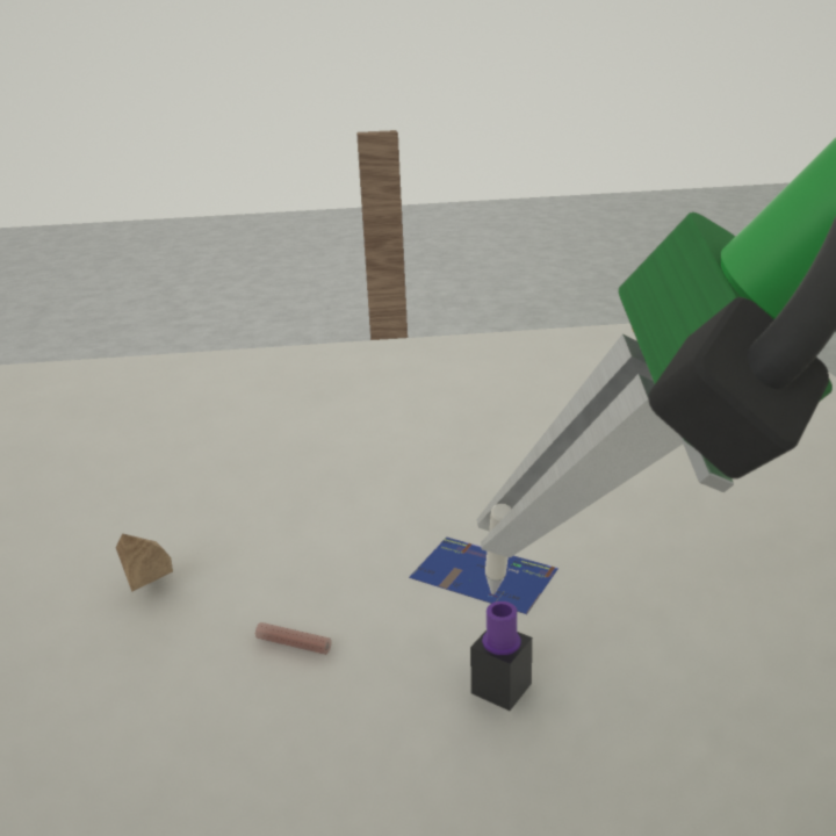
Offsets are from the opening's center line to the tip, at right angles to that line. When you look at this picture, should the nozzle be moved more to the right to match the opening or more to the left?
right
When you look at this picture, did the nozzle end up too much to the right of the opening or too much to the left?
left
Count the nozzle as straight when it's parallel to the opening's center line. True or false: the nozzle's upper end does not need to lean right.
true
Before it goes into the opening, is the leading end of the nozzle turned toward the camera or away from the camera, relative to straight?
away
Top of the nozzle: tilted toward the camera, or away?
Toward
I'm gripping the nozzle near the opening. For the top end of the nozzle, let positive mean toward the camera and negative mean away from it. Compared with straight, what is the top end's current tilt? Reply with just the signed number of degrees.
20
